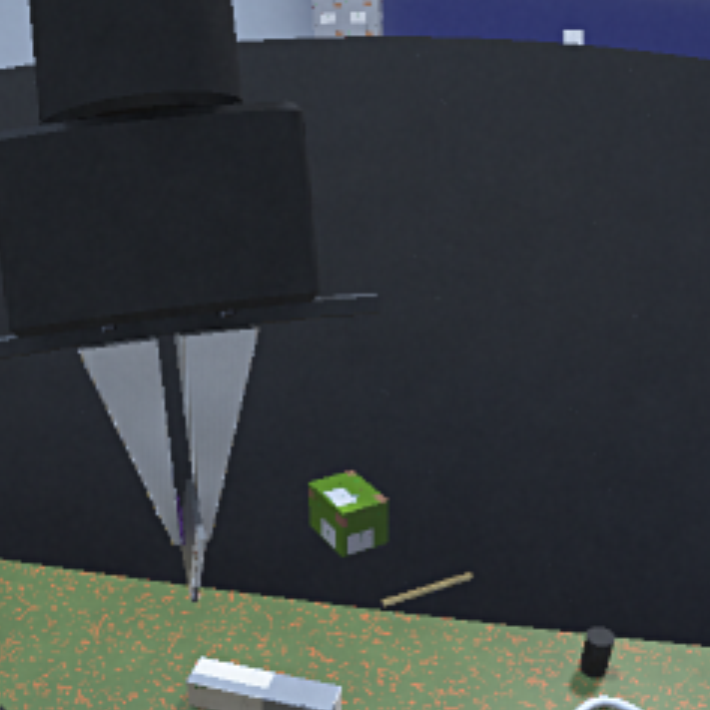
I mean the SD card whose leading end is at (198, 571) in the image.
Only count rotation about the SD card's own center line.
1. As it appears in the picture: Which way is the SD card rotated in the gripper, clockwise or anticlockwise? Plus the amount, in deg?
clockwise, 10°
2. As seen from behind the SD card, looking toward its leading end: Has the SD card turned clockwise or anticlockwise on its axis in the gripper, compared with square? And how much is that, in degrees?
anticlockwise, 10°
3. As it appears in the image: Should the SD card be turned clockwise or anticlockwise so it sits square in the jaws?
anticlockwise
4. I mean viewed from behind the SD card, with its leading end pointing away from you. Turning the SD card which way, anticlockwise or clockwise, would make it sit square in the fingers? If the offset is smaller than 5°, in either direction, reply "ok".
clockwise
